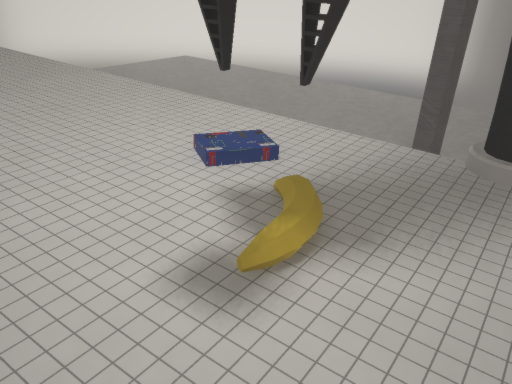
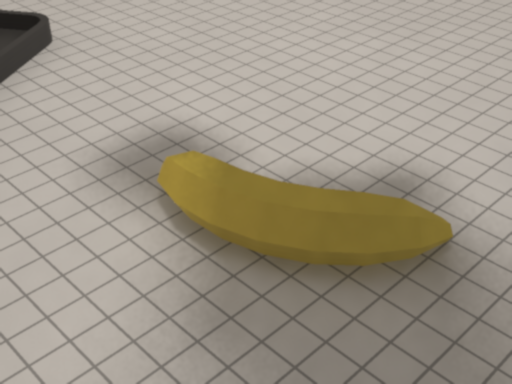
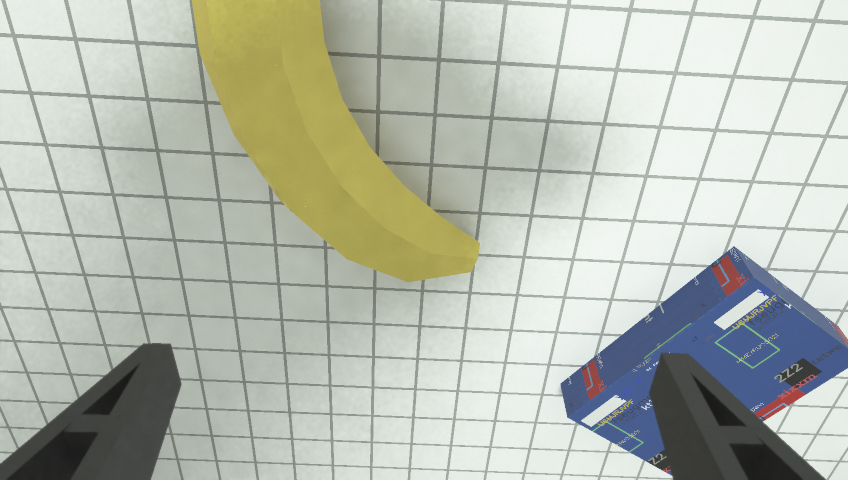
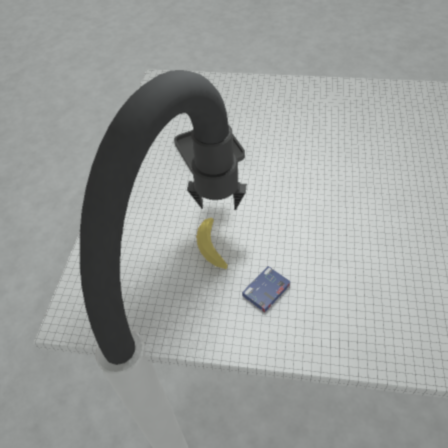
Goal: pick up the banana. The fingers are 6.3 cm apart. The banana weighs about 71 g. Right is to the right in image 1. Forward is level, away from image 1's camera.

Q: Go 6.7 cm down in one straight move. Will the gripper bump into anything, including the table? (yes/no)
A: no
